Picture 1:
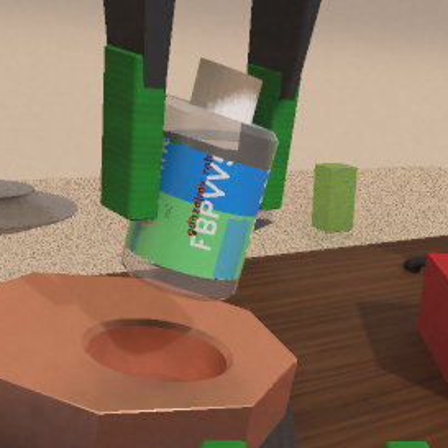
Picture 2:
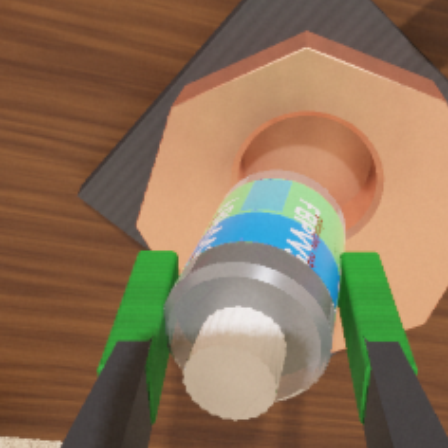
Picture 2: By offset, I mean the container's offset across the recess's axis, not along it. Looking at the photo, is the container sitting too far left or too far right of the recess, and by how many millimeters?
Too far left, 6.6 mm
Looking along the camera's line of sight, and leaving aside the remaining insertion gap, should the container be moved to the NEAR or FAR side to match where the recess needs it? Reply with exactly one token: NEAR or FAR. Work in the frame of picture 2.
NEAR
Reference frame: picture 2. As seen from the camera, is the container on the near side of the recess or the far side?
far
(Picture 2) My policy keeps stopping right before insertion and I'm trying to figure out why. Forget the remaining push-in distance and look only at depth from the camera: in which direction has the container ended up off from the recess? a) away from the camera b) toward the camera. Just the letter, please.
a
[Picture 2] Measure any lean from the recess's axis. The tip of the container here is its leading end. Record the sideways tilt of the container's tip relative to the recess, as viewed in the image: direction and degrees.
Right, 7°
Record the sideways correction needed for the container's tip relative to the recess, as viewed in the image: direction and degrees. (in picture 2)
Left, 7°
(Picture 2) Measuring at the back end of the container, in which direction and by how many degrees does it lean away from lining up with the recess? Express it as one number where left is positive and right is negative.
+7°
